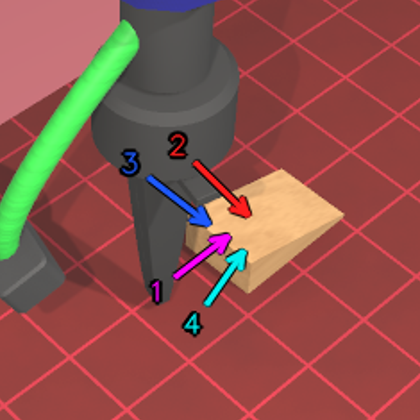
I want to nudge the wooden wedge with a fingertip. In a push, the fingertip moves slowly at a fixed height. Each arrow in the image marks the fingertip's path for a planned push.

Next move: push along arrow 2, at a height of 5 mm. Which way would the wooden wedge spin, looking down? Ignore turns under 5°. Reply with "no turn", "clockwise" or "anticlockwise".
clockwise
